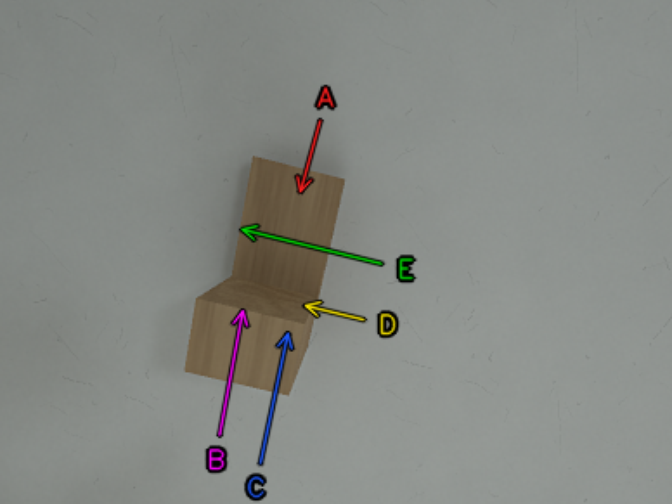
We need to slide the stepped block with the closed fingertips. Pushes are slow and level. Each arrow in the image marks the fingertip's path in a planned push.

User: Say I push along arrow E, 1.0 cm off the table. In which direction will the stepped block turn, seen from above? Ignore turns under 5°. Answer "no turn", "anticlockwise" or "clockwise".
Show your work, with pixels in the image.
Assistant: The push goes from [381, 263] to [242, 229].
In the image, it goes mostly left.
The center of mass is at [269, 294]. Projected to the push's height, it's at [275, 288].
The push's line passes above the center of mass.
Pushing left, above the center of mass, turns it counterclockwise.
Answer: anticlockwise
